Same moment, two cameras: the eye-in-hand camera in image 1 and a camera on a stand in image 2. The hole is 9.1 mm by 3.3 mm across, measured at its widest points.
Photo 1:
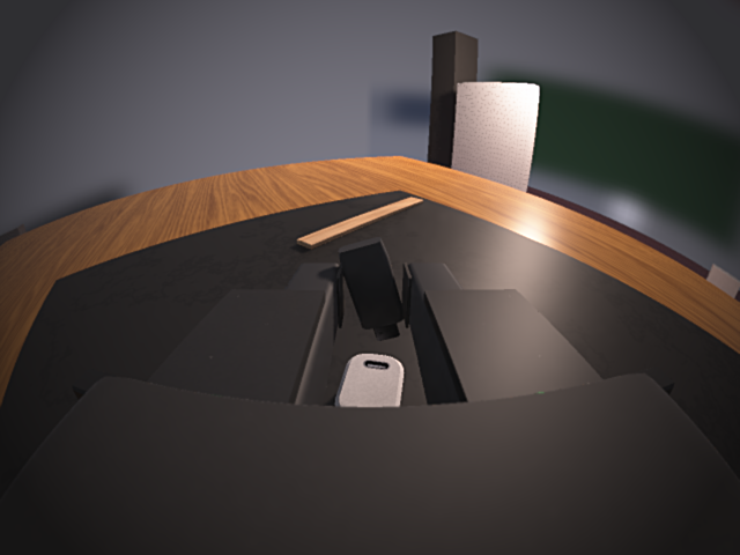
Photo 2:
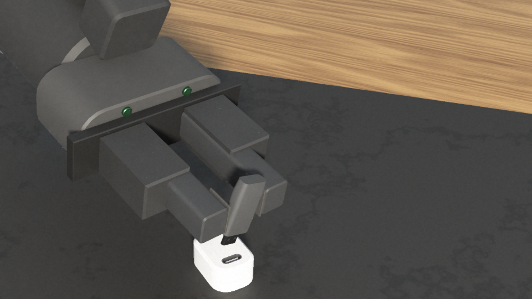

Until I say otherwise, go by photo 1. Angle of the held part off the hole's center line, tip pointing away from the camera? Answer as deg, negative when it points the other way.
-5
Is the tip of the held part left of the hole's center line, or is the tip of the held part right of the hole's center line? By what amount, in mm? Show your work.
Tip at (388, 337), hole at (376, 364)
Gap along the axis ≈ 12.4 mm
Pushed straight in, it lands at (386, 361)
Its miss has a component of 9.7 px right
Scale that way ≈ 2.69 px/mm
Offset = 9.7 / 2.69 = 3.6 mm
Final answer: Right, 3.6 mm
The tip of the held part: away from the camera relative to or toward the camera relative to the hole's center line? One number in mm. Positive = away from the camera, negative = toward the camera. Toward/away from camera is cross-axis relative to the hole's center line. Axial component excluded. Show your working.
Photo 1: tip at (388, 337), hole at (376, 364)
Photo 2: tip at (227, 243), hole at (231, 258)
Let g be the gap along the axis, d the offset away from photo 1's camera, and s the offset to the right in photo 1
s ≈ 3.6 mm
In photo 1 it looks 9.7 mm out along the axis: 0.68 g + 0.73 d - 0.02 s = 9.7
In photo 2 it looks 7.0 mm out along the axis: 0.75 g - 0.54 d - 0.38 s = 7.0
Solving: g = 12.4 mm, d = 1.8 mm
Final answer: 1.8
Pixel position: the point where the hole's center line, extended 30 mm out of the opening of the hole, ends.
(379, 298)
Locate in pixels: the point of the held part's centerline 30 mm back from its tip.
(363, 259)
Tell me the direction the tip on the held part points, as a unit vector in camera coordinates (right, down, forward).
[0.28, 0.88, 0.39]
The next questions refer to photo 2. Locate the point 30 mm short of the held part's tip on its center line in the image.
(249, 188)
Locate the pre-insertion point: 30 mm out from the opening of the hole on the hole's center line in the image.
(232, 207)
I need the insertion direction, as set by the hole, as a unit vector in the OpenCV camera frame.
[-0.04, 0.84, 0.55]
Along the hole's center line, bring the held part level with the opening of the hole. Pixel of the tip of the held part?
(227, 263)
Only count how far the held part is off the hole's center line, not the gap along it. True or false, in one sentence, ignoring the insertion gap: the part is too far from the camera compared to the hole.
False, it is not too far from the camera.
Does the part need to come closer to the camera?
No.
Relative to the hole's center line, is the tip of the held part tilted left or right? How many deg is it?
Left, 17°
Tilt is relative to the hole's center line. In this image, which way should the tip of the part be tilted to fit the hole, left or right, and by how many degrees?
Right, 17 degrees
